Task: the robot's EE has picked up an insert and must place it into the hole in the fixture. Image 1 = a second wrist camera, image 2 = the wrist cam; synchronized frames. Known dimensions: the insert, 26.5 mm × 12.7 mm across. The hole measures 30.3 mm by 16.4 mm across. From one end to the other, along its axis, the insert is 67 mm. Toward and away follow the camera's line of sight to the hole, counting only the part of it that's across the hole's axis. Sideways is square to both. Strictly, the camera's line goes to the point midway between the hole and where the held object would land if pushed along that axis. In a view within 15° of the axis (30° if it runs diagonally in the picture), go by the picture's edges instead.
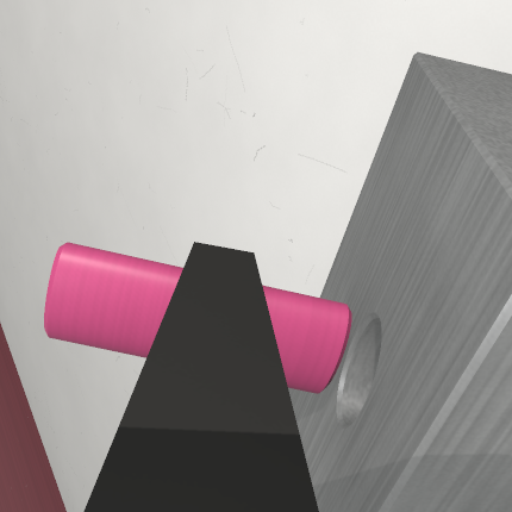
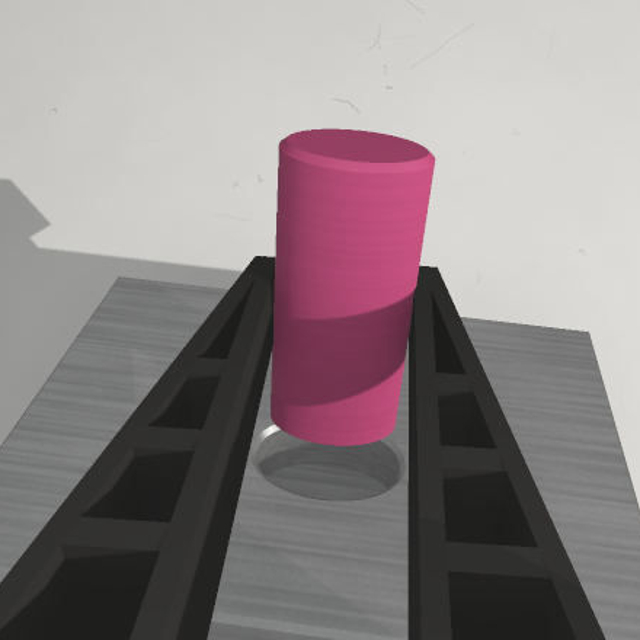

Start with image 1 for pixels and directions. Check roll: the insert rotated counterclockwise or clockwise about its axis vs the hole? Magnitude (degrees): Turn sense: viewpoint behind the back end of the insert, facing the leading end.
2.8° counterclockwise
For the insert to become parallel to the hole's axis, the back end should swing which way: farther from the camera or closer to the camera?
Farther
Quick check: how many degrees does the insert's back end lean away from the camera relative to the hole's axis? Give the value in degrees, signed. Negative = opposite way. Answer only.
-2.1
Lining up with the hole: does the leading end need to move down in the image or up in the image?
Down
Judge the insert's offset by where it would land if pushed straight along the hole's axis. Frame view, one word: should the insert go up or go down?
down
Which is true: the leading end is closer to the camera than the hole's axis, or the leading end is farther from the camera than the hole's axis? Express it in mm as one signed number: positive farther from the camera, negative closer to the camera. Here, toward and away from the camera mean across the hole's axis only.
3.0
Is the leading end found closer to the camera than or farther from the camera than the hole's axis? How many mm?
3.0 mm farther
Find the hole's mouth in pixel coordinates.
[357, 371]
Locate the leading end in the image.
[335, 350]
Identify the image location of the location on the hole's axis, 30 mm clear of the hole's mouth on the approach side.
[230, 343]
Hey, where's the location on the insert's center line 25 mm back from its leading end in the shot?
[233, 328]
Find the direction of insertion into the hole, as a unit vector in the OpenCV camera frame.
[0.97, 0.22, 0.03]
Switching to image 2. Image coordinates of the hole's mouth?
[328, 456]
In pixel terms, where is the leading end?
[332, 420]
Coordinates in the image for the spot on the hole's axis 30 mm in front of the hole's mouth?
[334, 347]
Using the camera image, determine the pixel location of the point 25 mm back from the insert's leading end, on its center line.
[340, 333]
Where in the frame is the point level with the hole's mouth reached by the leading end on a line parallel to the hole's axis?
[331, 437]
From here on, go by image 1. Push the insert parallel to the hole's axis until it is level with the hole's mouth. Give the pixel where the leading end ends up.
[355, 354]
